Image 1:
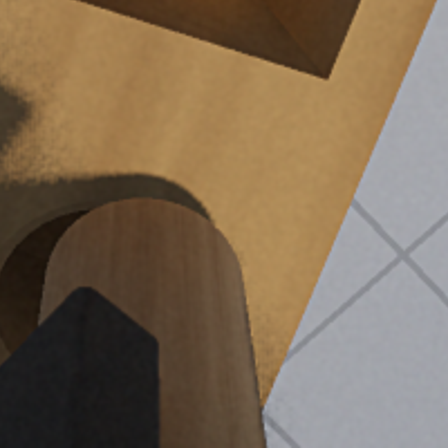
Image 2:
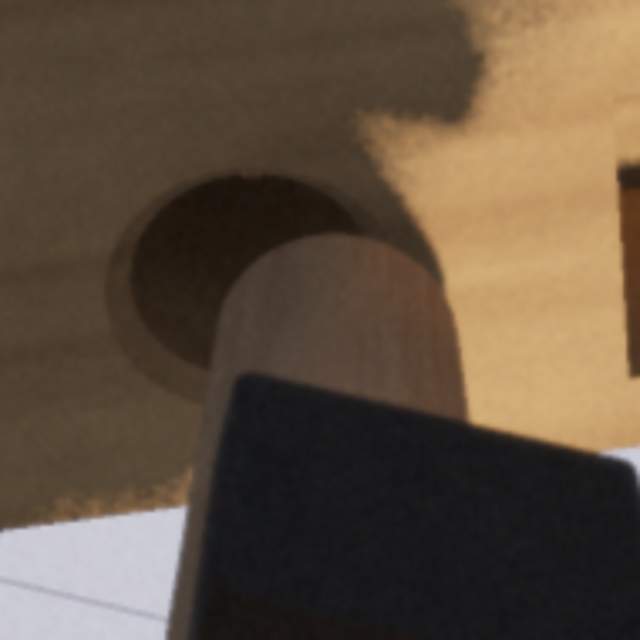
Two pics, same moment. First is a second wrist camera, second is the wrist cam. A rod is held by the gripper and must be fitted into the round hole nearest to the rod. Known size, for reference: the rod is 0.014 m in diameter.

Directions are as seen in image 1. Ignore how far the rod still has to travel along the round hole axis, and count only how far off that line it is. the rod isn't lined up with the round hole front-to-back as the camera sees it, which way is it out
forward, toward the camera
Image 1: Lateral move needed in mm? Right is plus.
-3.9 mm
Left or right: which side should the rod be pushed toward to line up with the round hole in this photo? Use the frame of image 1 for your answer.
left
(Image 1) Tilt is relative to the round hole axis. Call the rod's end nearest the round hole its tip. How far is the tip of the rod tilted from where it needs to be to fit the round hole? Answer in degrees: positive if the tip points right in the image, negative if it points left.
+9°
